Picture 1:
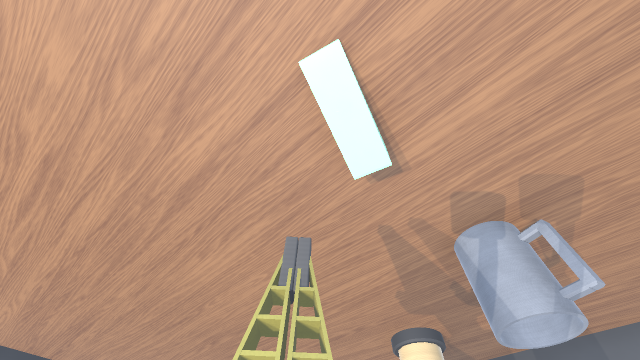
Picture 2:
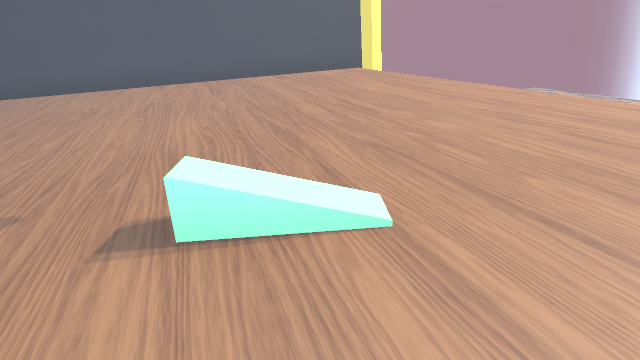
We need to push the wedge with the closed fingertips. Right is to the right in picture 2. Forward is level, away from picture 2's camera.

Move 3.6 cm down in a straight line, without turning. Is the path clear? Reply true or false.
true
